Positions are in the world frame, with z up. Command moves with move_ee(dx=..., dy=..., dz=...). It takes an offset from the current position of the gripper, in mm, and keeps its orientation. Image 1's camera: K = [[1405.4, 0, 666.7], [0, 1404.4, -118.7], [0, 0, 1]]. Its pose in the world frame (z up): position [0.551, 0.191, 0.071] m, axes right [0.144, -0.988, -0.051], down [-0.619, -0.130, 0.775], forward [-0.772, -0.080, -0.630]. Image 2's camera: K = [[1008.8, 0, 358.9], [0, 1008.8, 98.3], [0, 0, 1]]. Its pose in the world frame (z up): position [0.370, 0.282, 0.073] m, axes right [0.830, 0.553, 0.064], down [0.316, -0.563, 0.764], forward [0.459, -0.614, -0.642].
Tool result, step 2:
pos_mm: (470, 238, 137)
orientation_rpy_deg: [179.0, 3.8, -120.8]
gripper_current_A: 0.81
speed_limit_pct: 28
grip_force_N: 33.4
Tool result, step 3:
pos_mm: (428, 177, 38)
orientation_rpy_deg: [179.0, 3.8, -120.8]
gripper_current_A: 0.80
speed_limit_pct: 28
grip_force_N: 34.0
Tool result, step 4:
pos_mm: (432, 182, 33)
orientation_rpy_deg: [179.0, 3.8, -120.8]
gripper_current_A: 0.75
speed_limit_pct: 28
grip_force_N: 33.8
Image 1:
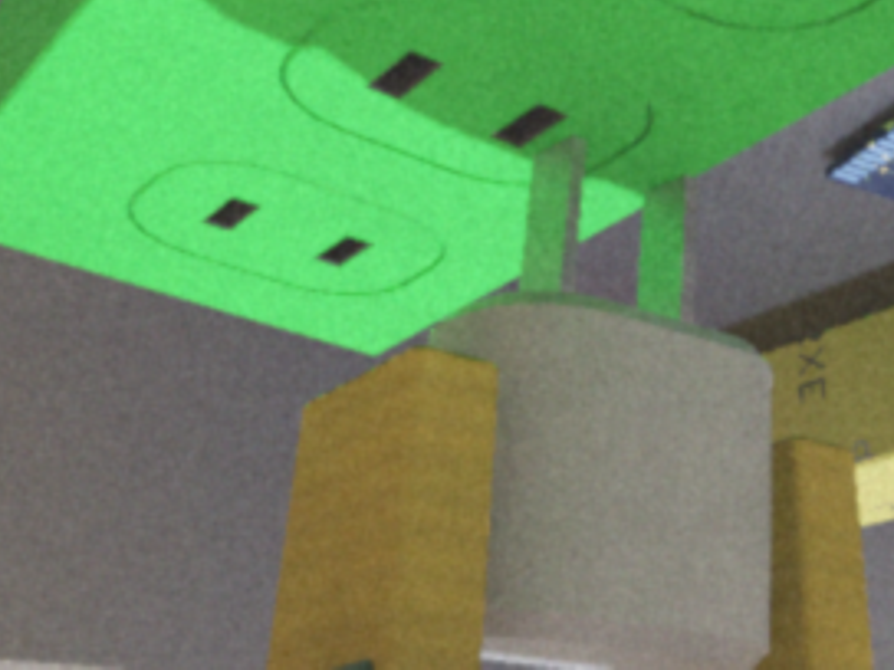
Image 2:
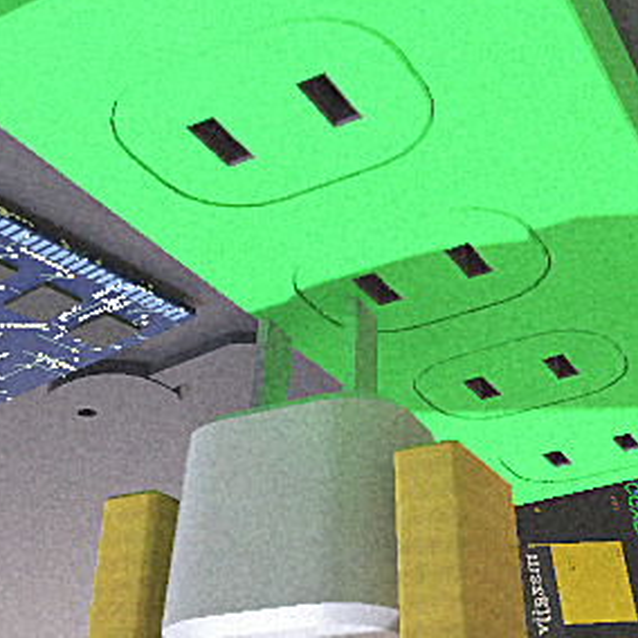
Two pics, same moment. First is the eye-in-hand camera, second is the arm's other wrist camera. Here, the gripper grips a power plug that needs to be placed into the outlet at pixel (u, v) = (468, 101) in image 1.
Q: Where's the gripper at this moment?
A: (432, 182, 33)

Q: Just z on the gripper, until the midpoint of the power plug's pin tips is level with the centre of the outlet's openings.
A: move_ee(dx=0, dy=0, dz=-1)

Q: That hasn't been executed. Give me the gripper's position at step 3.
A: (428, 177, 38)
